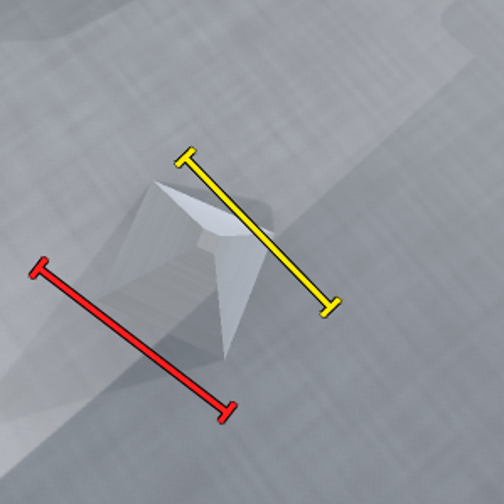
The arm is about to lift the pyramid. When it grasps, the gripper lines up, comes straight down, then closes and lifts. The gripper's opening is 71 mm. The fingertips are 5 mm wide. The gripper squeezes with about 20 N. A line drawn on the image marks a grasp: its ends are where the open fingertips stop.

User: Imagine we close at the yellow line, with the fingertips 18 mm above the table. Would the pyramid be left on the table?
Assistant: Yes.
